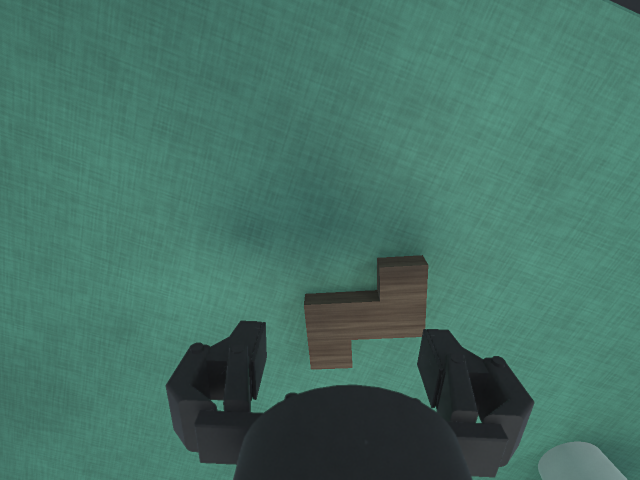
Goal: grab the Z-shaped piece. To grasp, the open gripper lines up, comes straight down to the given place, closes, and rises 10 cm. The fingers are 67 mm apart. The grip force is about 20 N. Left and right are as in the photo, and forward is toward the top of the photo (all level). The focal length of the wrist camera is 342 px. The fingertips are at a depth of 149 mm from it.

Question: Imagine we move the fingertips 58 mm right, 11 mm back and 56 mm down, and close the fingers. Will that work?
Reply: No

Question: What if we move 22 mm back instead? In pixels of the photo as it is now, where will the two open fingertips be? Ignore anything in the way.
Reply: [269, 379] and [414, 385]

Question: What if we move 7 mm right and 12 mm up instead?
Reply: [277, 360] and [443, 367]
